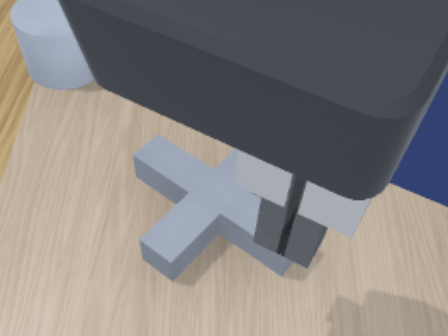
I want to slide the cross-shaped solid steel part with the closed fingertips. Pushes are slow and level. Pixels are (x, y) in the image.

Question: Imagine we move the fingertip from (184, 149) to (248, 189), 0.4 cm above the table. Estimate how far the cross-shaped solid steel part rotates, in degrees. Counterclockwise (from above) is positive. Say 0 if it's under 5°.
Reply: -22

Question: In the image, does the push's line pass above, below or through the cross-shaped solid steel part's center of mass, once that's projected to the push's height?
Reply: Above it

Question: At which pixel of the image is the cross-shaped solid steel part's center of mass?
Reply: (216, 201)
